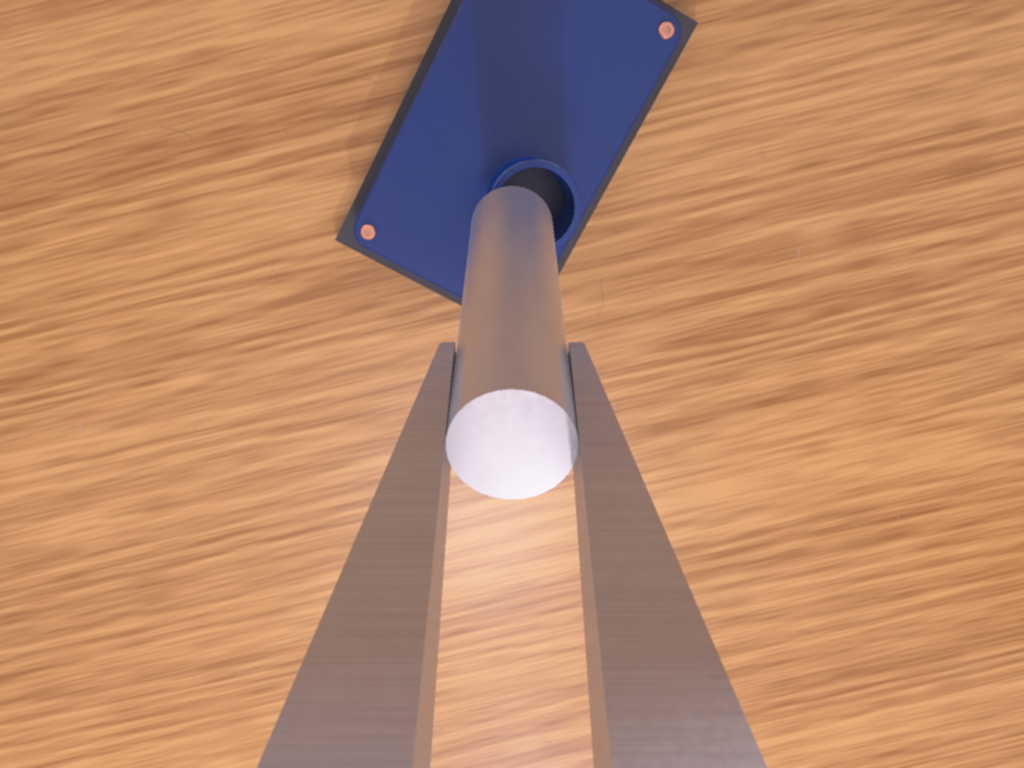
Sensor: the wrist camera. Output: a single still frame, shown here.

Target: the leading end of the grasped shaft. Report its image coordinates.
(512, 225)

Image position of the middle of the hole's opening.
(535, 207)

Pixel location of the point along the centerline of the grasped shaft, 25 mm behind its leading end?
(512, 261)

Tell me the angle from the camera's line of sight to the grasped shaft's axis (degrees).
20

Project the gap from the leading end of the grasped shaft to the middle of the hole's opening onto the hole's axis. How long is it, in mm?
Can't tell exactly from nearly end-on: roughly 0 to 21 mm. A side view would help.

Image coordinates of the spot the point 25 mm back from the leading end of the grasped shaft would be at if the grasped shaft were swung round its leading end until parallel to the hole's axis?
(516, 235)

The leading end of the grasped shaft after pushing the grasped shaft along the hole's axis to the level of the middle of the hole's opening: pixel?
(509, 220)

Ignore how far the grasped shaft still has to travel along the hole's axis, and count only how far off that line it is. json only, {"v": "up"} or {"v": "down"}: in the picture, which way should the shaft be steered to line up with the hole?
{"v": "up"}

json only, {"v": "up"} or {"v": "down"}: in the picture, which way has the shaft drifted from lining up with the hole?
{"v": "down"}

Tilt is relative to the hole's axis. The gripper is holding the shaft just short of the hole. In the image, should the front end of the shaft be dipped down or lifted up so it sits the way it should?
down

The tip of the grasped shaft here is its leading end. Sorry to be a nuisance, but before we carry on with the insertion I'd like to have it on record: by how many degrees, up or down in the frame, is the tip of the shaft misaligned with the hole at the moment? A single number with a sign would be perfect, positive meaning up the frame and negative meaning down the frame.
+15°
